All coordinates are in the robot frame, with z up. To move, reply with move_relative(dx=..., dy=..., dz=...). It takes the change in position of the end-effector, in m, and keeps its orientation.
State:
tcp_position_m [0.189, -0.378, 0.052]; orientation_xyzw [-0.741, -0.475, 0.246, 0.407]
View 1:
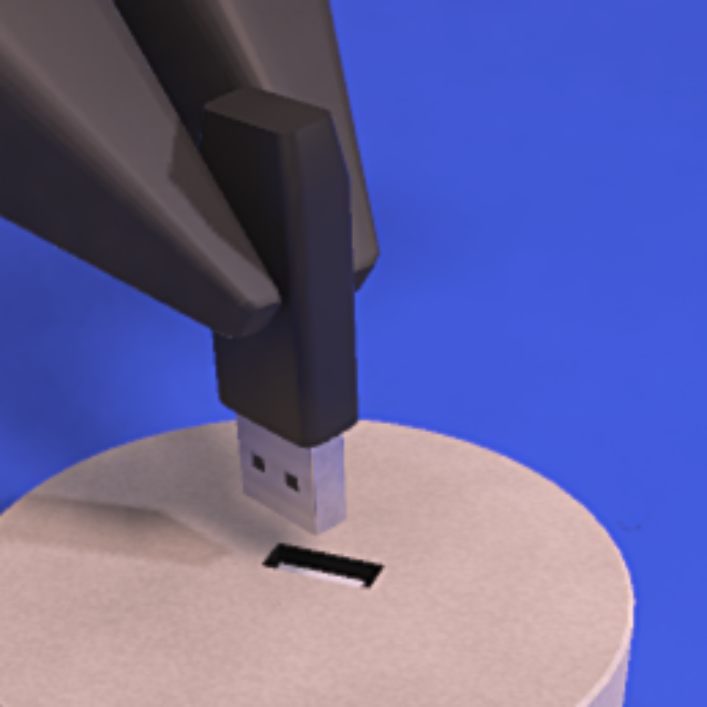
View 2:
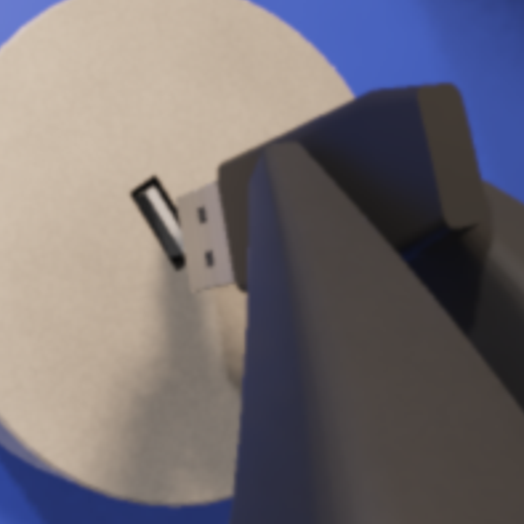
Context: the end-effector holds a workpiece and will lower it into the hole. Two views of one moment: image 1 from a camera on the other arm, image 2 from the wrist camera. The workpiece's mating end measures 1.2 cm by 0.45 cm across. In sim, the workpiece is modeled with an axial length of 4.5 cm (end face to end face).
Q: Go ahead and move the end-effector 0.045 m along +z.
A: move_relative(dx=0.000, dy=0.000, dz=0.045)
